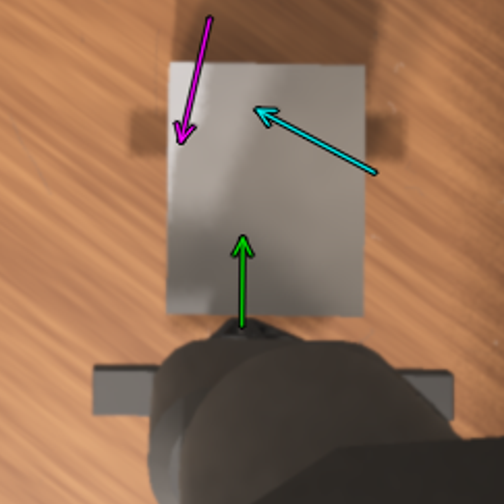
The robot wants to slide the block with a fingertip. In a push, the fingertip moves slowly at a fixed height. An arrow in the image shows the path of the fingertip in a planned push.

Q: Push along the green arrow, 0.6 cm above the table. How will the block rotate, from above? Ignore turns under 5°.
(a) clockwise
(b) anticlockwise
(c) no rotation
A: c
